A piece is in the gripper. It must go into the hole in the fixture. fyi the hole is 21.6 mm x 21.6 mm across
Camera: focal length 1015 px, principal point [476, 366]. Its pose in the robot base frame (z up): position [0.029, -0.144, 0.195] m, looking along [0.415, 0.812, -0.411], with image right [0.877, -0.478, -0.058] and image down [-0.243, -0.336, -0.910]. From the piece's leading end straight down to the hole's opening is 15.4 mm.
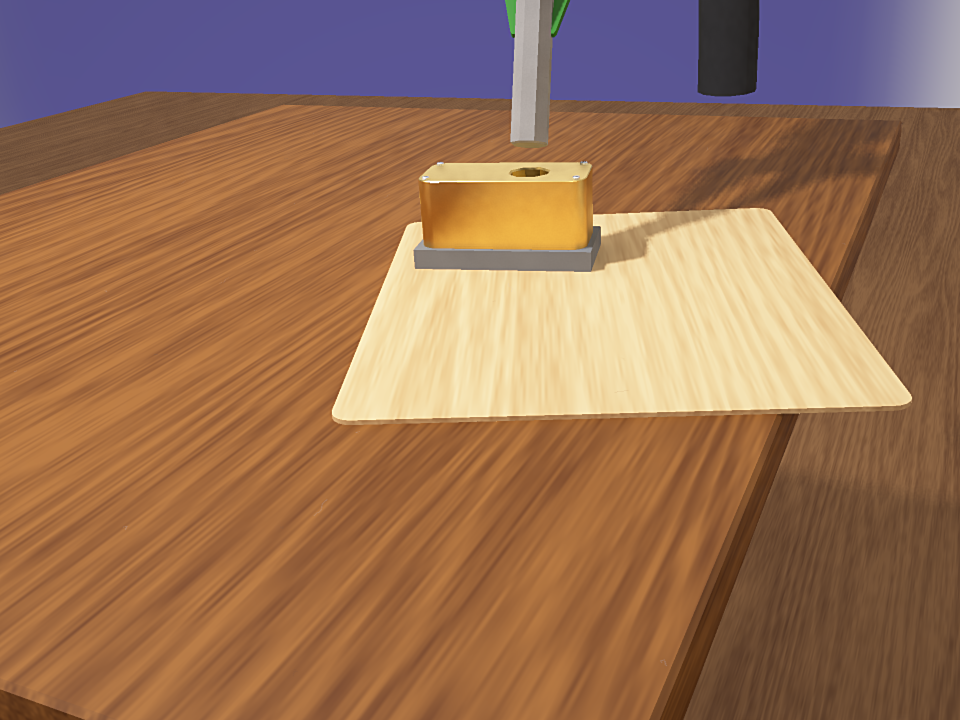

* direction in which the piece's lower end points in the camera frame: [-0.04, 1.00, 0.06]
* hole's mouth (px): [529, 172]
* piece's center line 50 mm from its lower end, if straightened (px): [525, 56]
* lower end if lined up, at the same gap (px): [528, 145]
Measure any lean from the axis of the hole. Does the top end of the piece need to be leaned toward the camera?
Yes
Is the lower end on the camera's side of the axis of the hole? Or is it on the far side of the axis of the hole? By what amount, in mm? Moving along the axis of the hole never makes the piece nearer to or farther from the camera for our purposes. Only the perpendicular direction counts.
Unclear from this view: somewhere between 1.0 mm to the camera's side and 9.0 mm to the far side. I'd look again from closer, or from another side.
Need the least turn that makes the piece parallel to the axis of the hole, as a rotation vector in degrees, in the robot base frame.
[16, -15, 0]
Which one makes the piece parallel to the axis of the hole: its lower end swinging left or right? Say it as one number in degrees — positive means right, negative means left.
5
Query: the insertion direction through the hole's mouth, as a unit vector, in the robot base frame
[0.00, 0.00, -1.00]
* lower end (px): [529, 145]
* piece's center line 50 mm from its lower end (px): [532, 57]
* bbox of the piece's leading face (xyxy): [512, 142, 545, 147]
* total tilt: 22 deg
